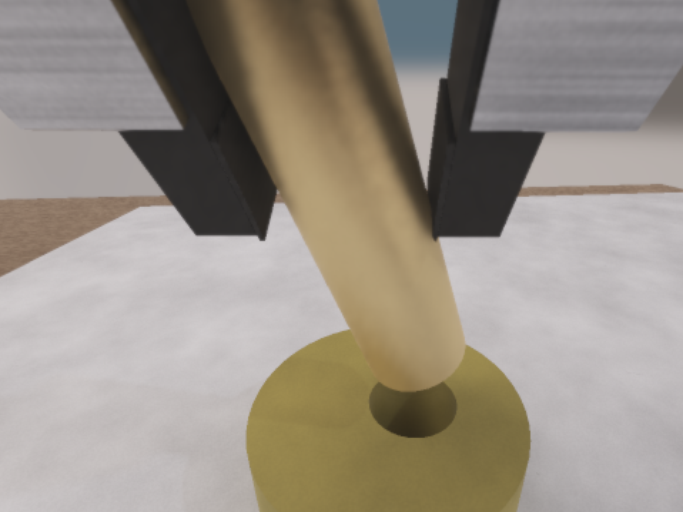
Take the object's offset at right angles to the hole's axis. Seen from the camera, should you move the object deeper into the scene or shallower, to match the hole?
Deeper
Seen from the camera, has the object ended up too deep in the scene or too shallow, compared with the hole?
Too shallow
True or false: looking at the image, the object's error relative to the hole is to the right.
True
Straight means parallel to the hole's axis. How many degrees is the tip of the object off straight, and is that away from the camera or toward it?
13°, away from the camera
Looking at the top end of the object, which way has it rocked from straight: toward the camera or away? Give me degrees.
Toward the camera, 13°
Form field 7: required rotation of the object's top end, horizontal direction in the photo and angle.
Right, 16°
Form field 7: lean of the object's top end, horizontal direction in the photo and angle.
Left, 16°
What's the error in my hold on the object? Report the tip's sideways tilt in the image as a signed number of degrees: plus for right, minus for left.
16°
